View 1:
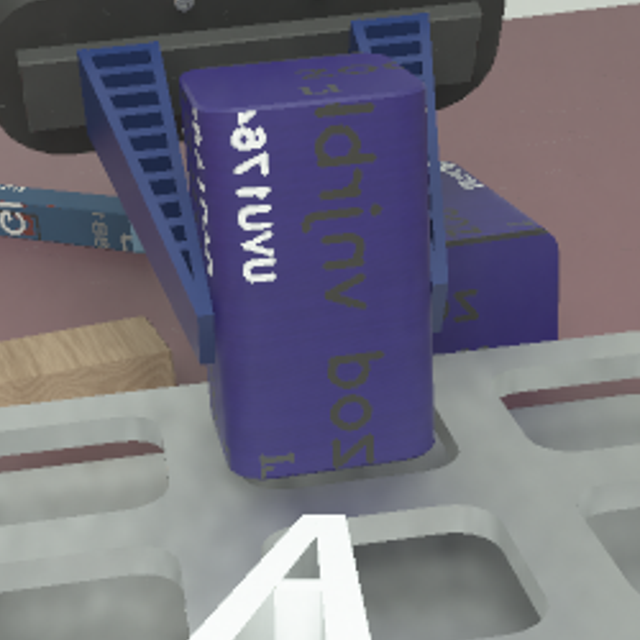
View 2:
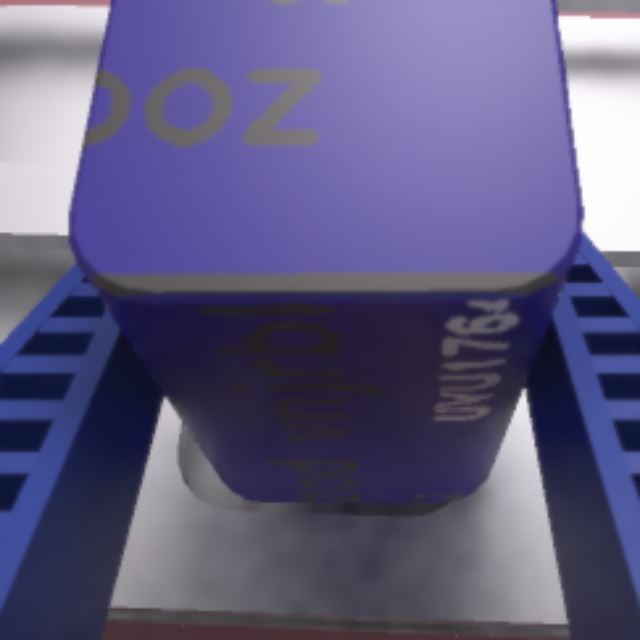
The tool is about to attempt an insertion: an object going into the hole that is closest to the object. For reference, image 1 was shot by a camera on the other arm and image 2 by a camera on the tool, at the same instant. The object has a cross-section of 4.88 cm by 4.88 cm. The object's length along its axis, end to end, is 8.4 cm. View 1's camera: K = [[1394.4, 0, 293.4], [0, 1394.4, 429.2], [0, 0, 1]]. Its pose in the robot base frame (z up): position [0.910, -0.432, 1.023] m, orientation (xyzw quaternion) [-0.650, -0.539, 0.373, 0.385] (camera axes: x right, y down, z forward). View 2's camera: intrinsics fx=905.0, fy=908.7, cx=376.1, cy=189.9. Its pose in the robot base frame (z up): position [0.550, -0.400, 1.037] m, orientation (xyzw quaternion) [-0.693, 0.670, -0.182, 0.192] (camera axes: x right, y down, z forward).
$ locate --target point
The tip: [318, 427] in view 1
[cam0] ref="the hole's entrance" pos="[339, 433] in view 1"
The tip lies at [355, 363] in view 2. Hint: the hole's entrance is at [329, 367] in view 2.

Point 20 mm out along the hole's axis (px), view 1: [334, 356]
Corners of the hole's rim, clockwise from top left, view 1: [224, 404], [419, 380], [469, 465], [246, 494]
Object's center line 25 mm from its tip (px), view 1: [312, 331]
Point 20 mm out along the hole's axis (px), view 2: [323, 325]
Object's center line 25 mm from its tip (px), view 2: [350, 308]
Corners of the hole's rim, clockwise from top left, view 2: [208, 239], [467, 246], [472, 519], [168, 508]
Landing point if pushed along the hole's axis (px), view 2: [355, 367]
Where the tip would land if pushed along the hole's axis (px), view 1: [319, 435]

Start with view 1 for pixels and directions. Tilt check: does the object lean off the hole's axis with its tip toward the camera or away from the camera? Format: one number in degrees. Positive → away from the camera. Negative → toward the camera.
0

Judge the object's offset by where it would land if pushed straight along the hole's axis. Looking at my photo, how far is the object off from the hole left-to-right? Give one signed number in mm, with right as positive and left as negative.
-4.8 mm

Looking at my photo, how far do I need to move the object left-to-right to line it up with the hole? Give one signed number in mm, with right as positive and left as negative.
+4.8 mm

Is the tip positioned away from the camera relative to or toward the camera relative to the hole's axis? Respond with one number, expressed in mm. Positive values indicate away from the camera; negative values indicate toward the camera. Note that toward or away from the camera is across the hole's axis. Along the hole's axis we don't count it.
-0.8

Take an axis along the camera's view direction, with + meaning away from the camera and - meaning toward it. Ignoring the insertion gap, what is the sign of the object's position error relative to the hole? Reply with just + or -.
-

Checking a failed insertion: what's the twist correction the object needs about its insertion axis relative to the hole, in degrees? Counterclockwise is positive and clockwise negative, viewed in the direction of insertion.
-2°

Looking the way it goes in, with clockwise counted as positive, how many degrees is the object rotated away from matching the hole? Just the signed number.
-2
